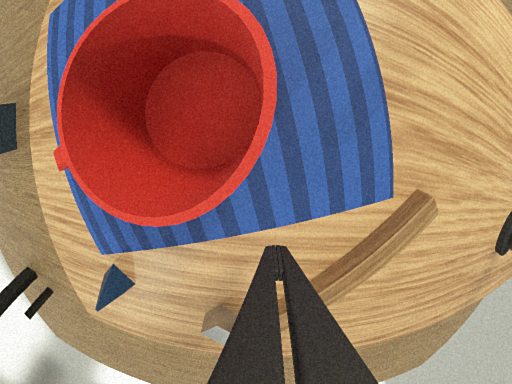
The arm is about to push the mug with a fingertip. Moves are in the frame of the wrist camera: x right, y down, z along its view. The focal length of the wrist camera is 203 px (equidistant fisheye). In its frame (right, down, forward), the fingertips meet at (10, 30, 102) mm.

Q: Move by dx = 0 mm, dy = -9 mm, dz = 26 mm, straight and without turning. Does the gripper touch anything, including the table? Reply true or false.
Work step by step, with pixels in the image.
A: Path of the gripper's tip: (275, 249) to (272, 224)
Height above the table: 46 mm to 18 mm
Nothing is in the way.
Answer: false
